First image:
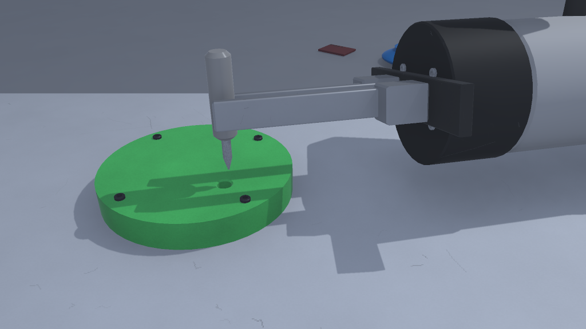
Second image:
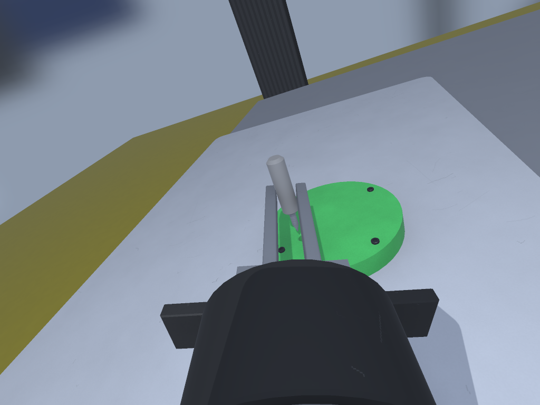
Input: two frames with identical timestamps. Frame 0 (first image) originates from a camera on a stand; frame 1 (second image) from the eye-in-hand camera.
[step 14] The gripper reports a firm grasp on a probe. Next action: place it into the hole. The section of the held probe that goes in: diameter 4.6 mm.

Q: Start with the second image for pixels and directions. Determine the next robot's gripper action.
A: Swing the probe's upper end 3° left, pivoting on its leading end. Shift the probe 2.0 mm right and 2.6 mm to the far side. Then guide it straight in.
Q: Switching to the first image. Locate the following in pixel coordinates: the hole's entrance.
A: x=224, y=183
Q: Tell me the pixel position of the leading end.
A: x=228, y=169
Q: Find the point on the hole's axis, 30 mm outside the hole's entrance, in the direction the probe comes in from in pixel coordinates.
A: x=219, y=132
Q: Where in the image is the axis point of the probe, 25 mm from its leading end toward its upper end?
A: x=224, y=124
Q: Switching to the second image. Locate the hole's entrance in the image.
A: x=302, y=236
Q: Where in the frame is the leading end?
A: x=297, y=230
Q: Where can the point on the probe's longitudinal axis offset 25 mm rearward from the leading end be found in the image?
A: x=288, y=203
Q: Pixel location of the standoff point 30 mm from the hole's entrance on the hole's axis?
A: x=291, y=206
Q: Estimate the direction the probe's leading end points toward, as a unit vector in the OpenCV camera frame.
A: [0.30, 0.82, 0.49]
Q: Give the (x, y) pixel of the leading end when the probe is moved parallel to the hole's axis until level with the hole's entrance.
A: x=301, y=239
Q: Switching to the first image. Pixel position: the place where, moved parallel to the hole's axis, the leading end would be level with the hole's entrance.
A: x=230, y=184
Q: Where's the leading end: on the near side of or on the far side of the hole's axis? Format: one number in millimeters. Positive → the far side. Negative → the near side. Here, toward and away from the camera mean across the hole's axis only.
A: -1.5
